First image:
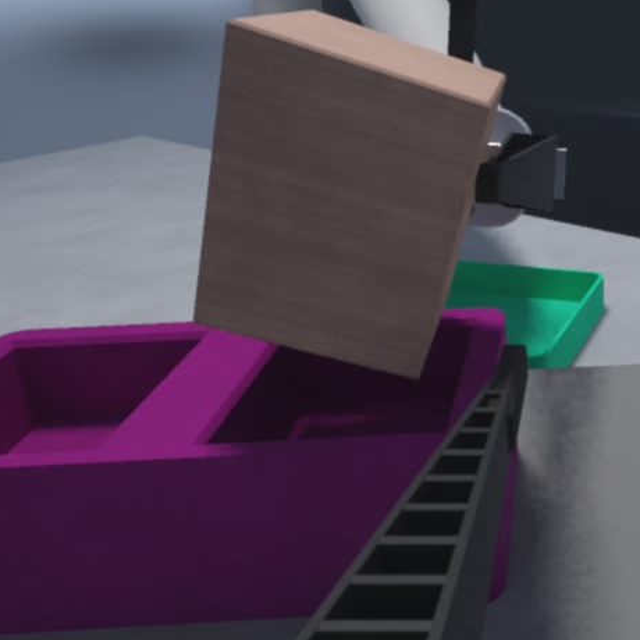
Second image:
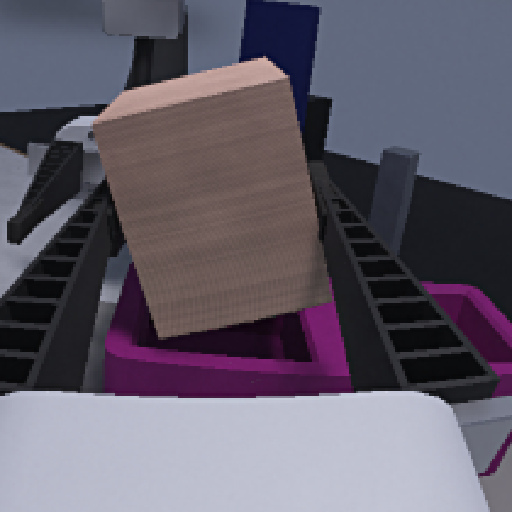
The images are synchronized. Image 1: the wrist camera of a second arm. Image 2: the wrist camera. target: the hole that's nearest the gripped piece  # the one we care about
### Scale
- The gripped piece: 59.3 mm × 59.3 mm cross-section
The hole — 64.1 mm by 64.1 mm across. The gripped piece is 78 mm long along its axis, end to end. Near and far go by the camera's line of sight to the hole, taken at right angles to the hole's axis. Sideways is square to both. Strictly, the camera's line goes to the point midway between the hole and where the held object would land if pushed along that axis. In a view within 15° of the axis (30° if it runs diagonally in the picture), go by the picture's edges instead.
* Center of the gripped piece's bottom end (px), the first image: [338, 308]
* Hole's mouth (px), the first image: [355, 372]
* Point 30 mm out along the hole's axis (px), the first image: [336, 282]
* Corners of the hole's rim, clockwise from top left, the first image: [285, 329], [472, 320], [445, 427], [201, 440]
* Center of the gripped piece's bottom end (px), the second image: [241, 282]
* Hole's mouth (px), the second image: [224, 309]
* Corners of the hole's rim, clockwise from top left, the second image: [153, 266], [291, 280], [313, 358], [136, 343]
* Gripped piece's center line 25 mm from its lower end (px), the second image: [226, 224]
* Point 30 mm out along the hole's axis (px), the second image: [234, 242]
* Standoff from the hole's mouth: 17.6 mm
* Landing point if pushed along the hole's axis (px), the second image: [235, 320]
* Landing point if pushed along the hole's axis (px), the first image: [349, 358]

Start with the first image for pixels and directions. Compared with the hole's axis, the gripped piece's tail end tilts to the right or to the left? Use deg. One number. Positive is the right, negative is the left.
20

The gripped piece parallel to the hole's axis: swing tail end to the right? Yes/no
No

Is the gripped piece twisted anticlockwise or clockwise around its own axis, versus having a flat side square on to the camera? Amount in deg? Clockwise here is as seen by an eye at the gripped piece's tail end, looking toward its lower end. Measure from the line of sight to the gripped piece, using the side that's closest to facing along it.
Clockwise, 10°

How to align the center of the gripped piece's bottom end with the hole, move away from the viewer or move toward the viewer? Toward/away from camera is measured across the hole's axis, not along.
Toward

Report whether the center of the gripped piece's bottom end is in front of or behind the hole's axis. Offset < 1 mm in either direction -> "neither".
Behind
